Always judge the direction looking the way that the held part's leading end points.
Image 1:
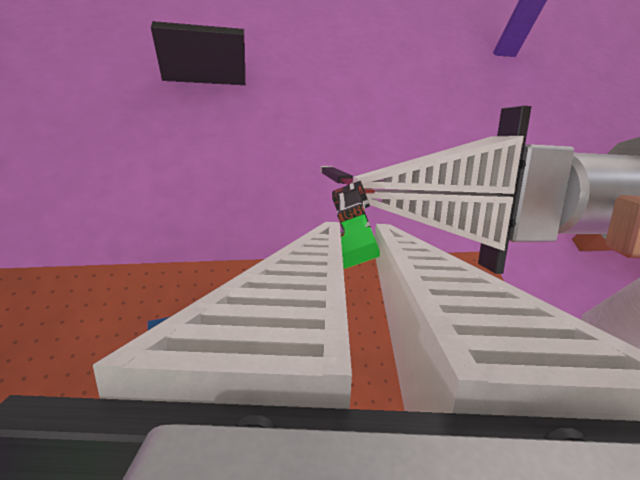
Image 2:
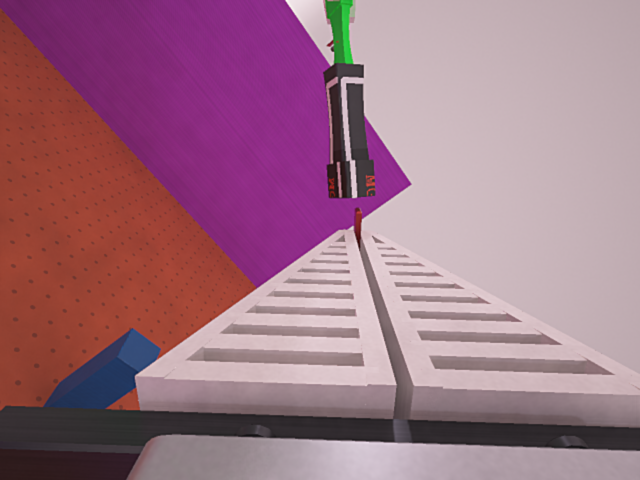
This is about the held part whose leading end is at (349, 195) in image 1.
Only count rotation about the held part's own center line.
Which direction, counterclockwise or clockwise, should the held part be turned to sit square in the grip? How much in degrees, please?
23 degrees clockwise

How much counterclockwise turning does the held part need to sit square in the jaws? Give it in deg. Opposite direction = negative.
-23
